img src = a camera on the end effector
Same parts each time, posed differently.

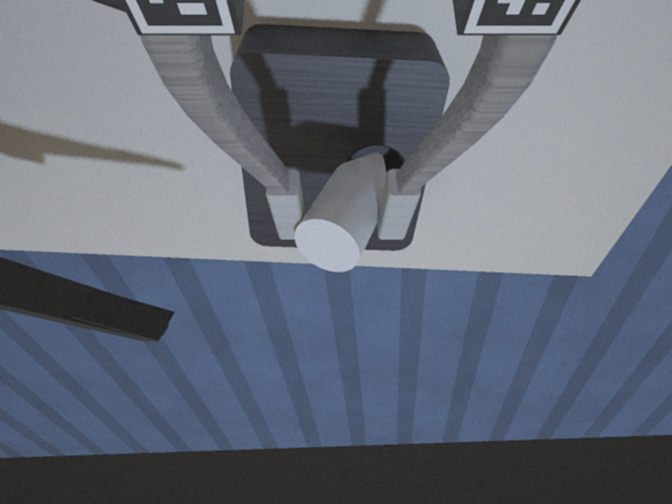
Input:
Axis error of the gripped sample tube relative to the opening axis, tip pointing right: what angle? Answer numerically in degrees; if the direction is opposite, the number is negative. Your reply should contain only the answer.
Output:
21.2
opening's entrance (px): (375, 172)
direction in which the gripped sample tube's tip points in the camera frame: [0.36, -0.67, 0.65]

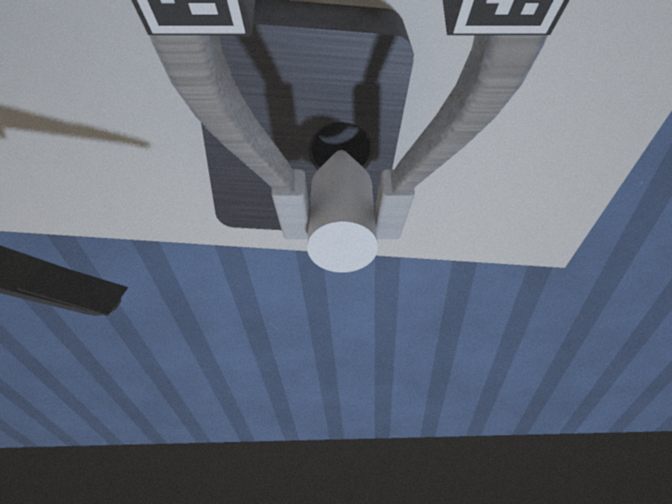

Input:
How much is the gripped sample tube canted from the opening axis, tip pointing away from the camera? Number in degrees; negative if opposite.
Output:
0.0

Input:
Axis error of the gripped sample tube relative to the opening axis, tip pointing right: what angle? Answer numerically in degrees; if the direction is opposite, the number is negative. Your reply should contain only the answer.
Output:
0.0
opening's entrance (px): (341, 151)
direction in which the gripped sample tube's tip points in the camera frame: [0.00, -0.71, 0.71]

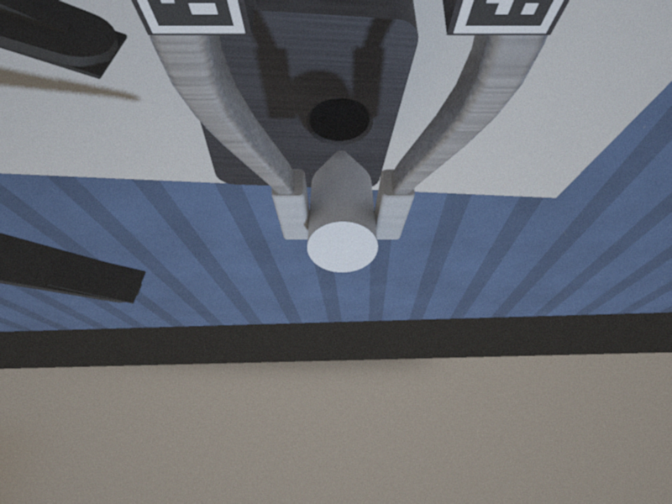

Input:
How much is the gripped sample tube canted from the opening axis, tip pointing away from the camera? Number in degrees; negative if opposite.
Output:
18.9

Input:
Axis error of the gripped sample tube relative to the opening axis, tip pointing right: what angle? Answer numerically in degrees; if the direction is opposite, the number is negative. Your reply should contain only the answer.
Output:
0.2
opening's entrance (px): (339, 123)
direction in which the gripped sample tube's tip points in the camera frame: [0.00, -0.71, 0.71]

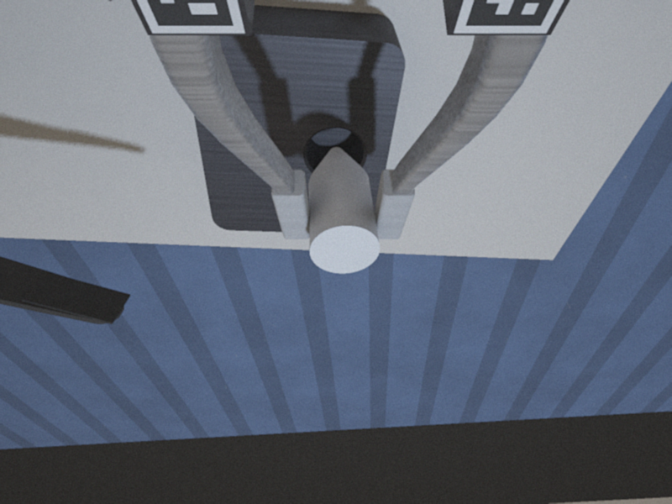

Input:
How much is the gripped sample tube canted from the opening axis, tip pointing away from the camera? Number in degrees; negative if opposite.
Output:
-1.6

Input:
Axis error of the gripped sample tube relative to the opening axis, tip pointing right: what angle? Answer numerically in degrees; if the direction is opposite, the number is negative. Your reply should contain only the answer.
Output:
-1.1
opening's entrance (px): (335, 155)
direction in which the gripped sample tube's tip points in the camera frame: [-0.05, -0.74, 0.67]

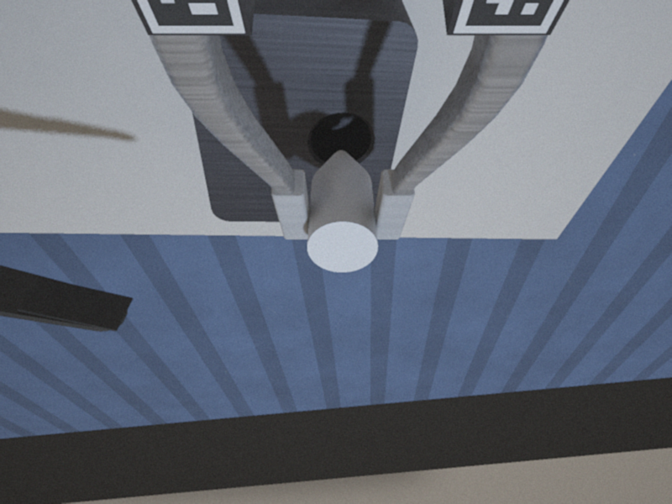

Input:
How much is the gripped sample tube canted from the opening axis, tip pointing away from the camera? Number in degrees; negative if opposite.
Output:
5.5

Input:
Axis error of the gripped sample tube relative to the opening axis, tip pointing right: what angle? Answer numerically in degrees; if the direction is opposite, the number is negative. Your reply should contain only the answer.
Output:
3.4
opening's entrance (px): (341, 142)
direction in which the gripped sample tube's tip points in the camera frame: [0.00, -0.71, 0.71]
